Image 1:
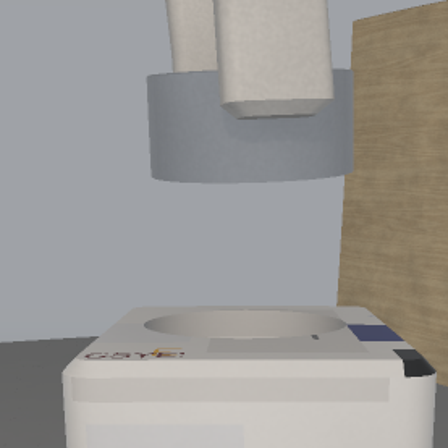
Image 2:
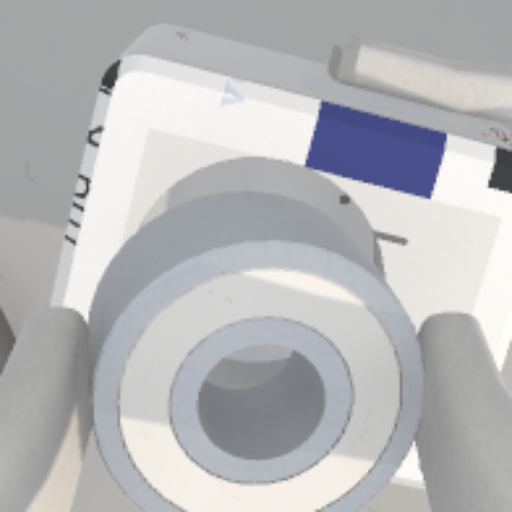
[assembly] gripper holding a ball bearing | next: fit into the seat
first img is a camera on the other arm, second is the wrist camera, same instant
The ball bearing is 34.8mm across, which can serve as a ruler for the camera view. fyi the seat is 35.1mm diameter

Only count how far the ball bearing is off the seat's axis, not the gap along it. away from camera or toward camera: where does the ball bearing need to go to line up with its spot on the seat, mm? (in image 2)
away from camera, 1.6 mm
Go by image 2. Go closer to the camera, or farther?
Farther.
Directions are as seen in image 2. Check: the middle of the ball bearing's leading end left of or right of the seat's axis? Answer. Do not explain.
left
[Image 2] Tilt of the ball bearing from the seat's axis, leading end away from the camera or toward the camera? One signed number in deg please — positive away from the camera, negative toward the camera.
-4
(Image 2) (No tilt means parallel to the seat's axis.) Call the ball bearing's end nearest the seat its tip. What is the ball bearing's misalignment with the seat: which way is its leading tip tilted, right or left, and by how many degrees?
Left, 9 degrees
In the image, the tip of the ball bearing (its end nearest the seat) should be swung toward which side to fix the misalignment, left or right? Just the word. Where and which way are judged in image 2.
right
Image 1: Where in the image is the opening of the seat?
(245, 322)
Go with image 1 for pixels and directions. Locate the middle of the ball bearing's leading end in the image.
(252, 170)
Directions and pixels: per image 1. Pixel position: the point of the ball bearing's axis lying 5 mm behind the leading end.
(251, 142)
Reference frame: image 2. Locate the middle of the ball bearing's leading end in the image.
(239, 337)
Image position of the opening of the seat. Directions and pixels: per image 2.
(255, 284)
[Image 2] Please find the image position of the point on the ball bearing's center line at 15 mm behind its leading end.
(258, 393)
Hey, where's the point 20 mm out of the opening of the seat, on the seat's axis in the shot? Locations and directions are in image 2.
(254, 333)
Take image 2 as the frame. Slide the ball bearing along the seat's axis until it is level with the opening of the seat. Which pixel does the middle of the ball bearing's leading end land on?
(242, 272)
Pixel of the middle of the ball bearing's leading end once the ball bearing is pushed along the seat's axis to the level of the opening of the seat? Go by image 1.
(252, 320)
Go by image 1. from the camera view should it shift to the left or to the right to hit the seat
to the left
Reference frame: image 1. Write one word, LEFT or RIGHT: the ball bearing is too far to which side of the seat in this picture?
RIGHT
